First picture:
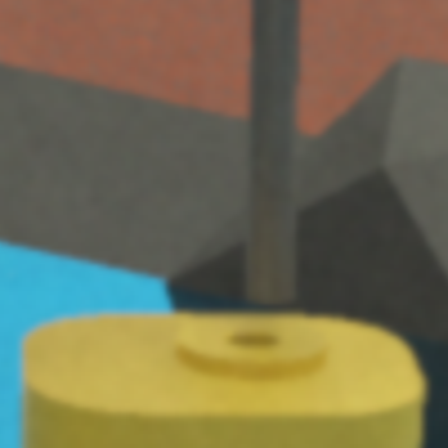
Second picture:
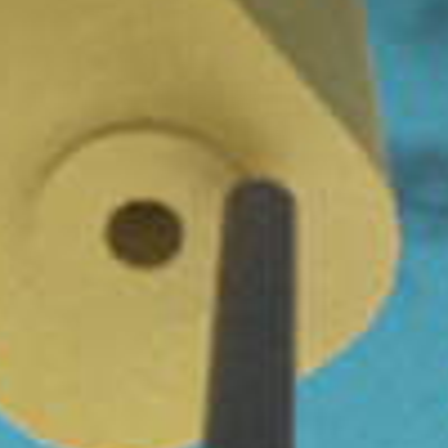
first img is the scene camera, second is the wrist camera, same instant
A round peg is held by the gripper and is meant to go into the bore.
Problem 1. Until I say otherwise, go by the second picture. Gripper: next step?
Shift the round peg 7.1 mm left and 3.1 mm farther from the camera. Then guide it straight in.
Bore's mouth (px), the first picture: [252, 339]
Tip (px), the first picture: [270, 296]
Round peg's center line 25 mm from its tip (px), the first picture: [274, 43]
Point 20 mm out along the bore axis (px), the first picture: [260, 133]
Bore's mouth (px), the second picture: [144, 235]
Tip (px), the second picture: [260, 211]
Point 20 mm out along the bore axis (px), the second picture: [126, 407]
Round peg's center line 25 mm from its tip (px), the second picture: [248, 433]
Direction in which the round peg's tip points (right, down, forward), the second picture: [0.03, -0.66, 0.75]
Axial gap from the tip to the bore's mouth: 2.0 mm
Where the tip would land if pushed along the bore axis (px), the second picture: [260, 196]
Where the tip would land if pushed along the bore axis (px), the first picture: [269, 316]

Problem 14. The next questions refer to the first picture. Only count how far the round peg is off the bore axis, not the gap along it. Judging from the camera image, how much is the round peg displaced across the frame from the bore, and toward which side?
1.6 mm toward the right
